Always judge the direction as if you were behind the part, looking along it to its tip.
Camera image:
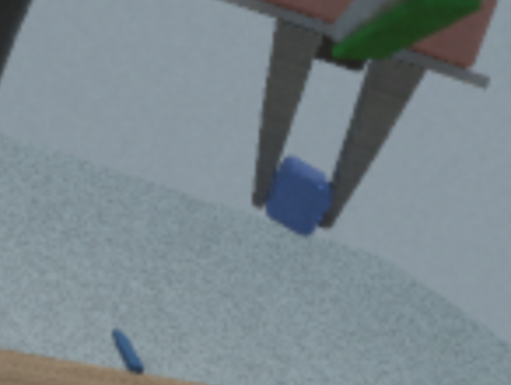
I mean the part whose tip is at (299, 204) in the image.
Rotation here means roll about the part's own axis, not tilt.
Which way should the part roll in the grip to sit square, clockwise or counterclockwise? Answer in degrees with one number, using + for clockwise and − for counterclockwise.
12.1
